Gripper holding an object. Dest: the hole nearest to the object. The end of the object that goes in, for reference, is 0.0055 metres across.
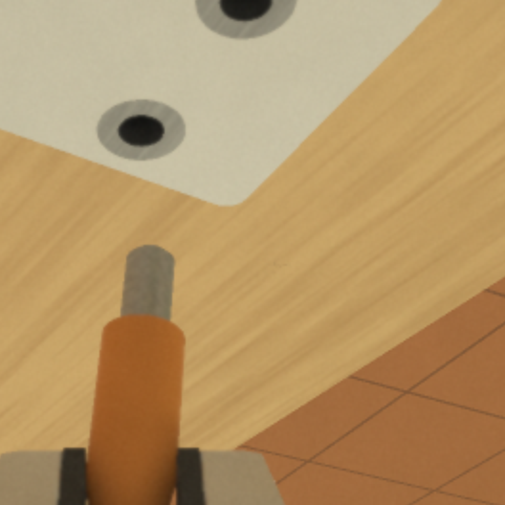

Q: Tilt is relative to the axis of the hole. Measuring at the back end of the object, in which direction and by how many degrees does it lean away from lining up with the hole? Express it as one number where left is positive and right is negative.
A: +5°
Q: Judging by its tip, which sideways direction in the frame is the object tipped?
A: Right
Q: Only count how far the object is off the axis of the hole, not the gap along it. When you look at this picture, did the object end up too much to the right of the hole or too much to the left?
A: right
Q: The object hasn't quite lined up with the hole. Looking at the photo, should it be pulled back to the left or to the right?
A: It should be pulled back to the left.
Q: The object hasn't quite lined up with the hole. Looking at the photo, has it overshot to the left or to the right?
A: It has overshot to the right.
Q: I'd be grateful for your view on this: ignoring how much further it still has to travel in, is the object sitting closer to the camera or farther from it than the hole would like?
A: closer
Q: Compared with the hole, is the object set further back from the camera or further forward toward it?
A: Further forward
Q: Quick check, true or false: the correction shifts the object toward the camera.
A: False
